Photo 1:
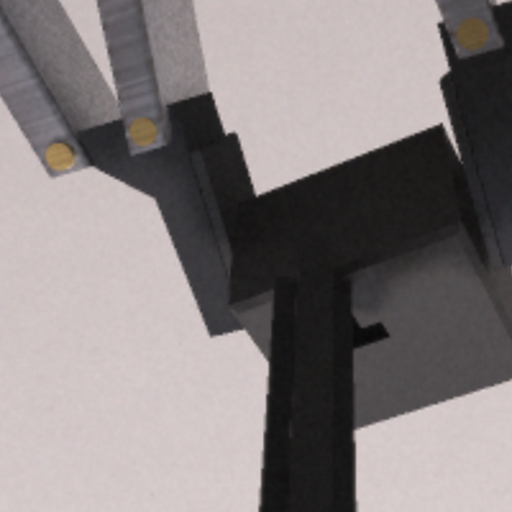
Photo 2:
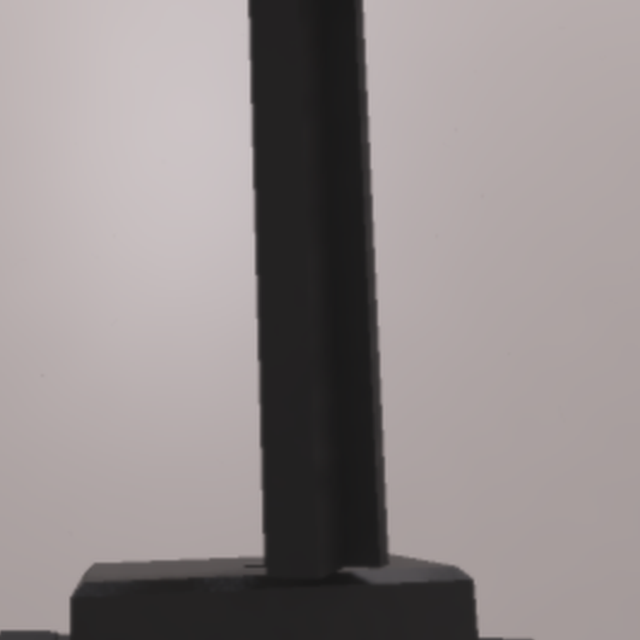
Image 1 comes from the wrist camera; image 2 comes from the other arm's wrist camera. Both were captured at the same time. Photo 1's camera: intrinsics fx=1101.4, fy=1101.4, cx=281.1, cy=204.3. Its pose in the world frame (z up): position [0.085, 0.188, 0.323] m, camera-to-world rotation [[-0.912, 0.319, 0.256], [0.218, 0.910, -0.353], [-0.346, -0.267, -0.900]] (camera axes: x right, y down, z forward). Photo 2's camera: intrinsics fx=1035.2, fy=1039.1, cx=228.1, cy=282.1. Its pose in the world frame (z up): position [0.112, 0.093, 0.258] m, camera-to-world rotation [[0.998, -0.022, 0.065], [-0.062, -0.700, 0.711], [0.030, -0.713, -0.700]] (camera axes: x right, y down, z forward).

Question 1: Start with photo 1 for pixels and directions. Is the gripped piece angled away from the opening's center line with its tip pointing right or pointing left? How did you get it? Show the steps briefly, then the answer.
Tip at (314, 265)
30 mm back along its center line: (310, 417)
If it were straight, that would be at (317, 425)
The difference has a component of 6.6 px left
At about 8.18 px/mm, that's 6.6 / 8.18 = 0.8 mm
Its tail end leans asin(0.8 / 30) = 2° that way, so its tip points right
Answer: Right

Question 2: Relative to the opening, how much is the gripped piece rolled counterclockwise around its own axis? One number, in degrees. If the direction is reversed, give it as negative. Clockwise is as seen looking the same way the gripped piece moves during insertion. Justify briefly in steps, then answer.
Across its tip, its midline runs from (275, 263) to (352, 267)
Matched to the opening, that would run from (279, 278) to (349, 252)
So it's rolled about 28° clockwise
Answer: -28

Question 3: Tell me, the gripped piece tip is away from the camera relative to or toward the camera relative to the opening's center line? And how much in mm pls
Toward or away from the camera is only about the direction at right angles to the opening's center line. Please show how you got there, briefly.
Photo 1: tip at (314, 265), opening at (340, 324)
Photo 2: tip at (312, 570), opening at (306, 566)
Let g be the gap along the axis, d the offset away from photo 1's camera, and s the offset to the right in photo 1
s ≈ -3.6 mm
In photo 1 it looks -8.6 mm out along the axis: 0.69 g + 0.72 d + 0.01 s = -8.6
In photo 2 it looks -0.3 mm out along the axis: 1.0 g + 0.06 d + 0.01 s = -0.3
Solving: g = 0.5 mm, d = -12.4 mm
Answer: Toward, 12.4 mm

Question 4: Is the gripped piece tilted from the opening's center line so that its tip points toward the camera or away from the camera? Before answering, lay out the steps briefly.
Tip at (314, 265)
30 mm back along its center line: (310, 417)
If it were straight, that would be at (317, 425)
The difference has a component of 7.8 px toward the camera
At about 5.5 px/mm, that's 7.8 / 5.5 = 1.4 mm
Its tail end leans asin(1.4 / 30) = 3° that way, so its tip points away from the camera
Answer: Away

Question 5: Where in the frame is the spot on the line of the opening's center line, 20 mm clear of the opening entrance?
(345, 426)

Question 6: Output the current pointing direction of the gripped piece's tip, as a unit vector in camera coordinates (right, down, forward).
[0.04, -0.57, 0.82]

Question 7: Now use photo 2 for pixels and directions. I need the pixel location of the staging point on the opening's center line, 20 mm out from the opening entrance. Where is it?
(296, 369)

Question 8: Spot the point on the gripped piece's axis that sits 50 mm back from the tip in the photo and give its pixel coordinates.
(294, 35)

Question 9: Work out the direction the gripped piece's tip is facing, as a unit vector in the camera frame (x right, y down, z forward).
[0.02, 0.99, -0.15]

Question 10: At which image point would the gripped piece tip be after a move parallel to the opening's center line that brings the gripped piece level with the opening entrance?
(313, 575)

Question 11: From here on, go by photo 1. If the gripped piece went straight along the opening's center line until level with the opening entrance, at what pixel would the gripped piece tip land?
(314, 263)

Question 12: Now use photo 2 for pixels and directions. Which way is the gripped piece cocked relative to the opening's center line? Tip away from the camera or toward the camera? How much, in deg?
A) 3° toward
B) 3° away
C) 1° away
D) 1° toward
B

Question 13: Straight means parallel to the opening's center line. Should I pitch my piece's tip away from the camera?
No.
